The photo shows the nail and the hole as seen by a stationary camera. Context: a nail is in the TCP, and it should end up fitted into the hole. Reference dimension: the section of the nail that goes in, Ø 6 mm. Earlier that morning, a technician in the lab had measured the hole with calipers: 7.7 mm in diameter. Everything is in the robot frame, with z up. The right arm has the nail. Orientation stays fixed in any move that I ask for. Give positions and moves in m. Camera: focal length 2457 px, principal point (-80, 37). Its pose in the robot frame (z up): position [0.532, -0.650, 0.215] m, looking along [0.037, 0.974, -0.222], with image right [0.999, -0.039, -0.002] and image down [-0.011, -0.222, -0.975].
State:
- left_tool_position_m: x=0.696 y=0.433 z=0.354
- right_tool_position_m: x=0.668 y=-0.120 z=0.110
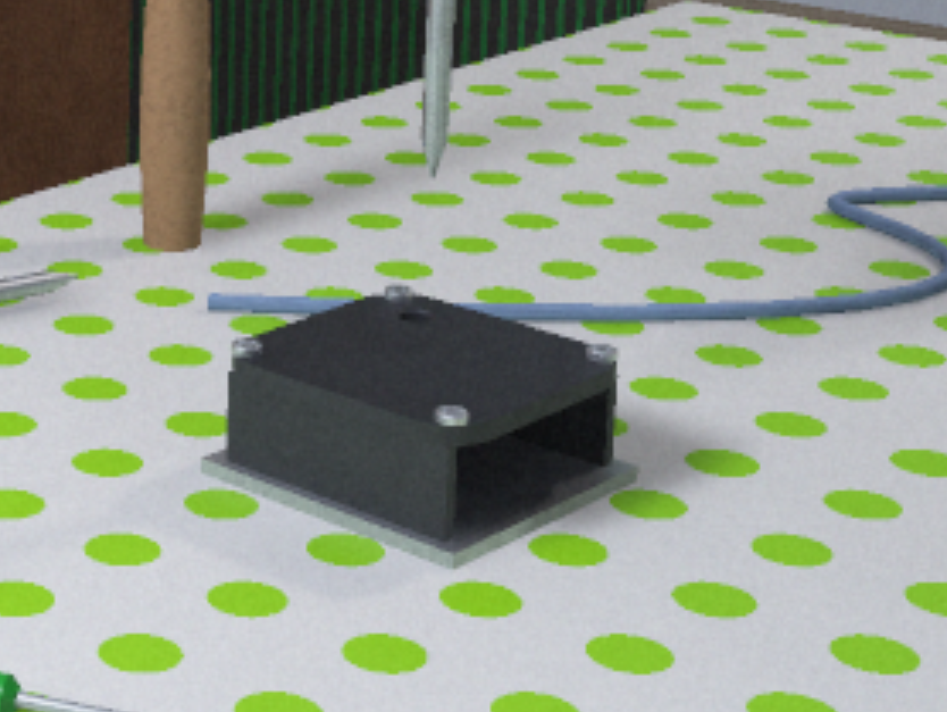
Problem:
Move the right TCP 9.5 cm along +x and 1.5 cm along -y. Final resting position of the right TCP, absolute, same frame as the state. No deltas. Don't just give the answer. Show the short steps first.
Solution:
Now at x=0.668 y=-0.120 z=0.110
Move by x=0.095 y=-0.015 z=0.000
x: 0.668 + 0.095 = 0.763
y: -0.120 - 0.015 = -0.135
z: 0.110 + 0.000 = 0.110
=> x=0.763 y=-0.135 z=0.110
